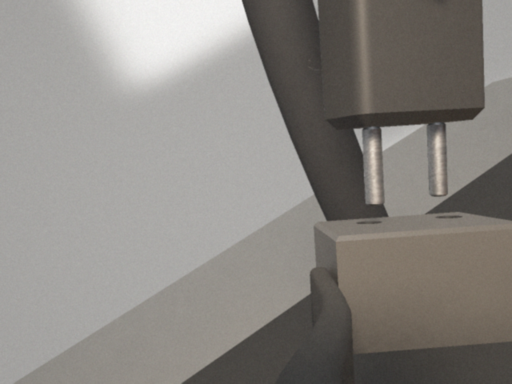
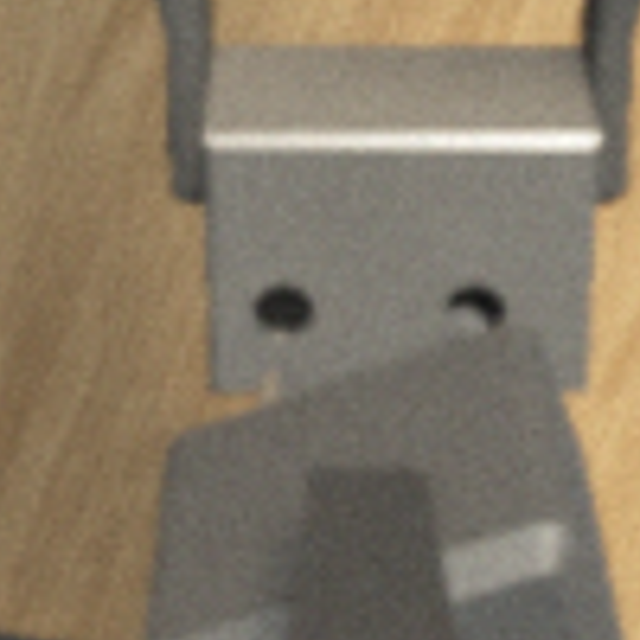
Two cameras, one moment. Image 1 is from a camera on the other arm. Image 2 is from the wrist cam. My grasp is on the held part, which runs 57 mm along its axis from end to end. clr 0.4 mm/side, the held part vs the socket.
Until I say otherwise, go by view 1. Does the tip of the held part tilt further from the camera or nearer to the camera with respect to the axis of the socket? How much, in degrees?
3.7 deg further

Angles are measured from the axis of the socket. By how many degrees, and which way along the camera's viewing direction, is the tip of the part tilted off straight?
3.7° away from the camera

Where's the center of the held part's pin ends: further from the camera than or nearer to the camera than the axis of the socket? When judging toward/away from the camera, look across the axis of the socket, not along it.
further

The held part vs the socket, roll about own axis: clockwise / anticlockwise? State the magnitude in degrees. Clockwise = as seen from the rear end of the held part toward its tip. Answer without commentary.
20.1 deg anticlockwise

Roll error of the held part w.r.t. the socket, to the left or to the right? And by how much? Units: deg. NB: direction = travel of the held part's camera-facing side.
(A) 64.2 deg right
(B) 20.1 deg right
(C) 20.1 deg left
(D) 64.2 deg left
B

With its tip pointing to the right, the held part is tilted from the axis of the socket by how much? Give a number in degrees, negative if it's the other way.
-0.6
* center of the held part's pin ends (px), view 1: (407, 200)
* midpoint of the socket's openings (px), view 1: (409, 219)
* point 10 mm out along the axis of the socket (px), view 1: (406, 177)
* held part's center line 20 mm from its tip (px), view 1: (404, 116)
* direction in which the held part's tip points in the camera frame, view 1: [0.08, 0.99, 0.10]
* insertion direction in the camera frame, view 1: [0.07, 1.00, 0.04]
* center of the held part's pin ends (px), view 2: (370, 356)
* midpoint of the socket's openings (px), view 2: (379, 312)
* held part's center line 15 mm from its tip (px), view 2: (374, 430)
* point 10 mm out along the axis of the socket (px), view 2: (380, 364)
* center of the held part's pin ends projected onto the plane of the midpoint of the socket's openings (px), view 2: (370, 333)
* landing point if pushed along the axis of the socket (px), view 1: (408, 218)

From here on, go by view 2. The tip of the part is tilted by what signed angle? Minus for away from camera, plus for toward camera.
-3.7°

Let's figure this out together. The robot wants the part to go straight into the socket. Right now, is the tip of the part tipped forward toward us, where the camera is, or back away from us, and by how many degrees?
Back away from us, 3.7 degrees.
